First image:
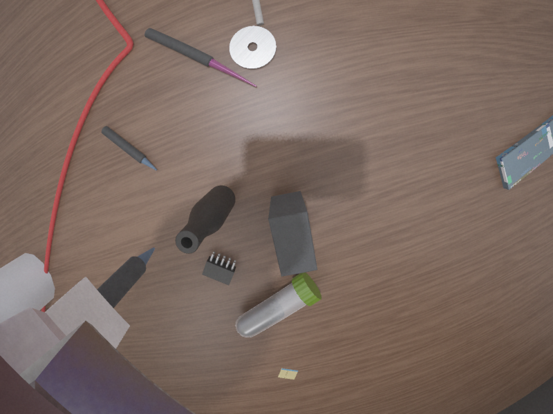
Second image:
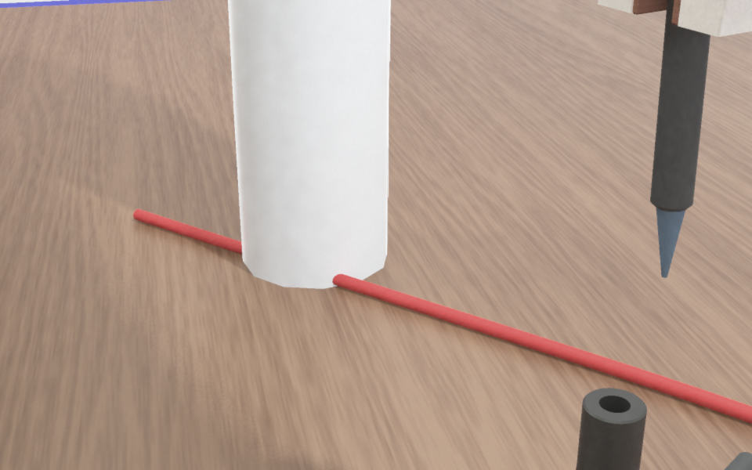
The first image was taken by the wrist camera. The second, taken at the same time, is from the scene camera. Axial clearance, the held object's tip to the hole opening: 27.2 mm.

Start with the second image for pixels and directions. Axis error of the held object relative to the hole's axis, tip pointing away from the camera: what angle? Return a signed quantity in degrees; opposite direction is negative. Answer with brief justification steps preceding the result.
Tip at [664, 276]
30 mm back along its center line: [677, 134]
If it were straight, that would be at [682, 136]
The difference has a component of 1.2 px away from the camera
At about 1.62 px/mm, that's 1.2 / 1.62 = 0.7 mm
Its rear end leans asin(0.7 / 30) = 1° that way, so its tip points towards the camera
Answer: -1
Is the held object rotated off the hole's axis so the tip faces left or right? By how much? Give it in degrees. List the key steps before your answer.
Tip at [664, 276]
30 mm back along its center line: [677, 134]
If it were straight, that would be at [682, 136]
The difference has a component of 4.3 px left
At about 5.43 px/mm, that's 4.3 / 5.43 = 0.8 mm
Its rear end leans asin(0.8 / 30) = 2° that way, so its tip points right
Answer: right, 2°
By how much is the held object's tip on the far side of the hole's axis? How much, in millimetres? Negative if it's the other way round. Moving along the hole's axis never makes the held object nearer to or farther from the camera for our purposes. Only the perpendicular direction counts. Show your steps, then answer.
The second image: tip at [664, 276], hole at [614, 404]
The first image: tip at [153, 248], hole at [186, 242]
Let g be the gap along the axis, d the offset away from the second image's camera, and s the offset to the right in the second image
s ≈ 6.9 mm
In the second image it looks 26.8 mm out along the axis: 0.84 g + 0.54 d - 0.01 s = 26.8
In the first image it looks -9.9 mm across the axis (right is positive): -0.87 d - 0.49 s = -9.9
Solving: g = 27.2 mm, d = 7.5 mm
Answer: 7.5
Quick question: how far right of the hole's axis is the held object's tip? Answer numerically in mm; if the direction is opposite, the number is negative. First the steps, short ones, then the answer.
Tip at [664, 276], hole at [614, 404]
Gap along the axis ≈ 27.2 mm
Pushed straight in, it lands at [650, 390]
Its miss has a component of 33.5 px right
Scale that way ≈ 4.89 px/mm
Offset = 33.5 / 4.89 = 6.9 mm
Answer: 6.9
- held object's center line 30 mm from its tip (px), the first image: [119, 283]
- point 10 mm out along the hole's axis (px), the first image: [180, 250]
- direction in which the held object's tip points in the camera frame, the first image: [0.04, -0.29, 0.96]
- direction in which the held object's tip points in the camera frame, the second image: [0.02, 0.92, 0.38]
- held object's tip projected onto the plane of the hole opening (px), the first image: [174, 227]
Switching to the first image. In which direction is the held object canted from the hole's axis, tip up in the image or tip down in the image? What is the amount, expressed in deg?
up, 1°
